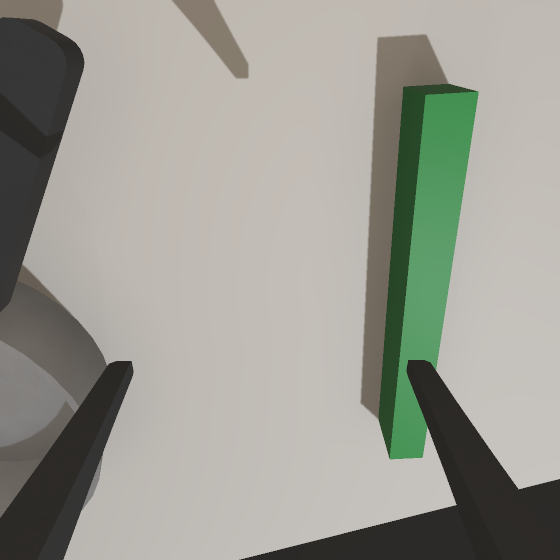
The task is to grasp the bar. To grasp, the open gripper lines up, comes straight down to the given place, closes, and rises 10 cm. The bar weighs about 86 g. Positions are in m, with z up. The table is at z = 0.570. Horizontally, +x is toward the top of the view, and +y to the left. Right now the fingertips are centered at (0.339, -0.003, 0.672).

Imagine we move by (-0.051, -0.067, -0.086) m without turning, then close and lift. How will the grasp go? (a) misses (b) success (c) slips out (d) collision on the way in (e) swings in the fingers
b

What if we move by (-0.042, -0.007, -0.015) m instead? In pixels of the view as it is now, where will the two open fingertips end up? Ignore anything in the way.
(188, 436) and (398, 435)

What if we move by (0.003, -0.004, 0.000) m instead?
(148, 355) and (426, 354)

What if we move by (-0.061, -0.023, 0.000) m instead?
(236, 515) and (451, 512)
